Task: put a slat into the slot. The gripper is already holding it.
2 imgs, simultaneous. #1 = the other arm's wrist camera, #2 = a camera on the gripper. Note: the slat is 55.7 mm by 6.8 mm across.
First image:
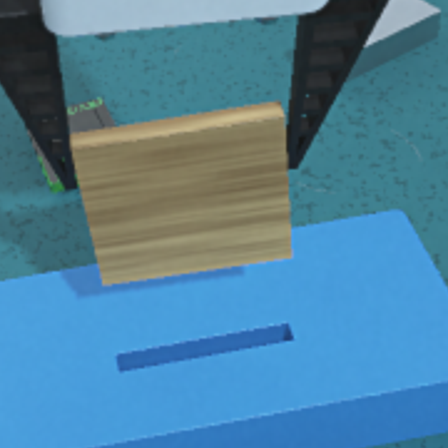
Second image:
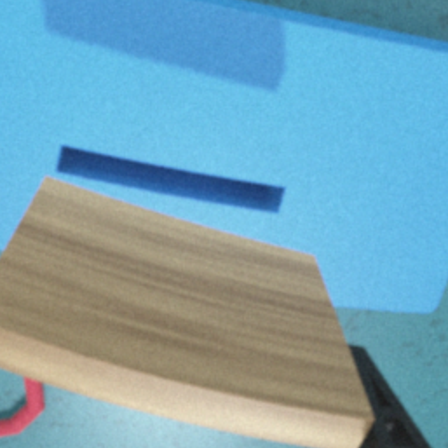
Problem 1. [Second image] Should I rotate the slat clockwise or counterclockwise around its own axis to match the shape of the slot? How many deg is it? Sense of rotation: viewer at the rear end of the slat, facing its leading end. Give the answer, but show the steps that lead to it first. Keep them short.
Across its leading end, its midline runs from (41, 189) to (308, 268)
Matched to the slot, that would run from (38, 201) to (312, 256)
So it's rolled about 6° clockwise
So: 6° counterclockwise
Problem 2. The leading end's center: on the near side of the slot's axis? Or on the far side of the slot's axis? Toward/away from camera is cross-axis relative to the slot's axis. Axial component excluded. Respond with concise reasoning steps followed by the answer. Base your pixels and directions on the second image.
The second image: leading end at (176, 233), slot at (171, 181)
The first image: leading end at (195, 264), slot at (204, 346)
Let g be the gap along the axis, d the offset away from the second image's camera, and s the offset to the right in the second image
s ≈ 0.1 mm
In the second image it looks 10.4 mm out along the axis: 0.37 g + 0.93 d = 10.4
In the first image it looks 24.2 mm out along the axis: 0.63 g - 0.69 d + 0.35 s = 24.2
Solving: g = 35.2 mm, d = -2.8 mm
So: near side
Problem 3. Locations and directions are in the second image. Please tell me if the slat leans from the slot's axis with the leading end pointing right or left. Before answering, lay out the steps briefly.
Leading end at (176, 233)
50 mm back along its center line: (170, 385)
If it were straight, that would be at (191, 387)
The difference has a component of 20.9 px left
At about 7.53 px/mm, that's 20.9 / 7.53 = 2.8 mm
Its rear end leans asin(2.8 / 50) = 3° that way, so its leading end points right
So: right
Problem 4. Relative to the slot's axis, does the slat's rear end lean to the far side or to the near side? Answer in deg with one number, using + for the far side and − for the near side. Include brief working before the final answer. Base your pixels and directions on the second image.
If it were straight, the slat would be seen about 26° from end-on
It's seen about 25° from end-on
Its rear end leans 26 - 25 = 1° to the near side, so its leading end points to the far side
So: -1
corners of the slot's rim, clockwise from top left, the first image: (115, 354), (288, 322), (294, 339), (119, 371)
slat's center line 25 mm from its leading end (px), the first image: (186, 203)
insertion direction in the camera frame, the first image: [0.12, 0.75, 0.65]
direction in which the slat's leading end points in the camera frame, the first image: [0.17, 0.74, 0.65]
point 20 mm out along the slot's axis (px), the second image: (174, 214)
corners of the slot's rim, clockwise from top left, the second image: (61, 145), (285, 187), (278, 213), (55, 171)
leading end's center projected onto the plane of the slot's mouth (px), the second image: (171, 171)
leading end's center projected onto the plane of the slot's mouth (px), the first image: (200, 340)
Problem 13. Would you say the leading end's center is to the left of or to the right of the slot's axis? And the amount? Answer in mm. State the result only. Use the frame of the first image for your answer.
1.2 mm left
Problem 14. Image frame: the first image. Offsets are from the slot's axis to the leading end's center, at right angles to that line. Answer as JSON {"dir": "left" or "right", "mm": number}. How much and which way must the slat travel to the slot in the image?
{"dir": "right", "mm": 1.2}
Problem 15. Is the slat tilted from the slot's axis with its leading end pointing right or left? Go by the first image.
right
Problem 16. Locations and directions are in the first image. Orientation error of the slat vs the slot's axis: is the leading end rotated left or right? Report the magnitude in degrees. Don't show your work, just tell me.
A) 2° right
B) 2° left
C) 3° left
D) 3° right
D
